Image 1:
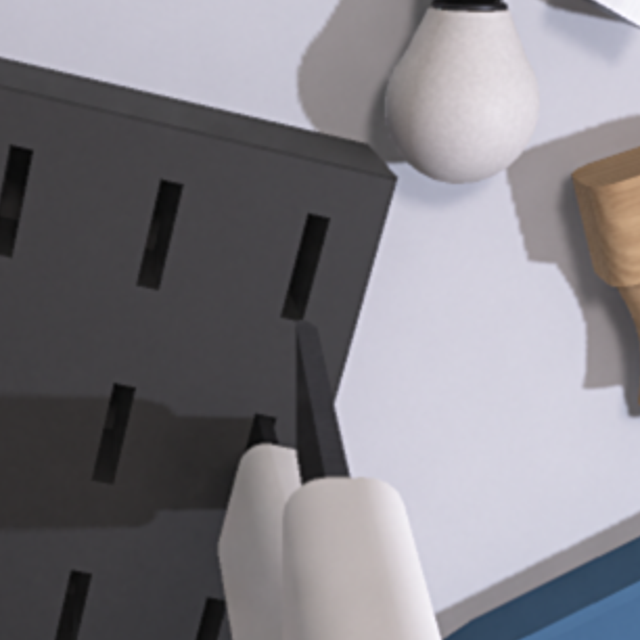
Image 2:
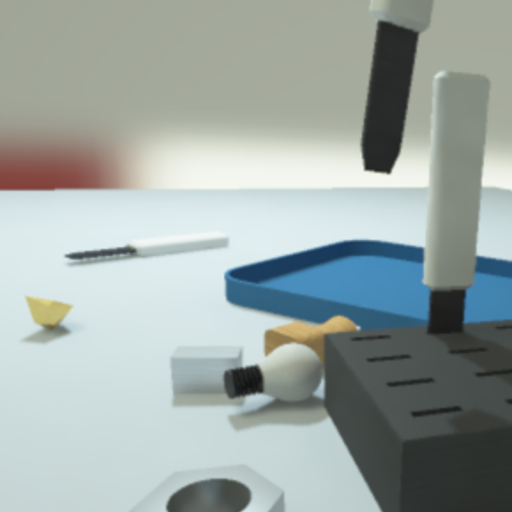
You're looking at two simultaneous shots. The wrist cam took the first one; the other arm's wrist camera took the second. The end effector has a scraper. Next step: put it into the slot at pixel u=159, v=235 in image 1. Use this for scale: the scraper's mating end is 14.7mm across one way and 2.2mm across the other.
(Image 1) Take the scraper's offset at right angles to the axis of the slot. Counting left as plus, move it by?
14 mm
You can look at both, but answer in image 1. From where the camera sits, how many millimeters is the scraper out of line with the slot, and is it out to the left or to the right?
14 mm, to the right
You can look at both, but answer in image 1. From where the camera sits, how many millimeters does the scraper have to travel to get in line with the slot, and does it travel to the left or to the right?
14 mm, to the left
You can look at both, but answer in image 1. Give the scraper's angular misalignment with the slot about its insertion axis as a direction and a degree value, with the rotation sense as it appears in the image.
anticlockwise 15 deg
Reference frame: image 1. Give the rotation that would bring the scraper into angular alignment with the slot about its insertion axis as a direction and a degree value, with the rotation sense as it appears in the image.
clockwise 15 deg
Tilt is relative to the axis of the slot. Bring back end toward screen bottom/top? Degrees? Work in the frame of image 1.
Toward screen top, 7°
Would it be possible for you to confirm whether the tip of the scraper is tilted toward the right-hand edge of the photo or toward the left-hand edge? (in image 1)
It is tilted toward the right-hand edge.
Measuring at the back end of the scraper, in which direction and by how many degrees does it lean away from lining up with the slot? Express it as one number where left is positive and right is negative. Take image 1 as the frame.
+2°
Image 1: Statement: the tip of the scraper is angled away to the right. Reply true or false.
true
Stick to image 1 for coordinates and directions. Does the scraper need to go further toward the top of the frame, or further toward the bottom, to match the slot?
Further toward the top
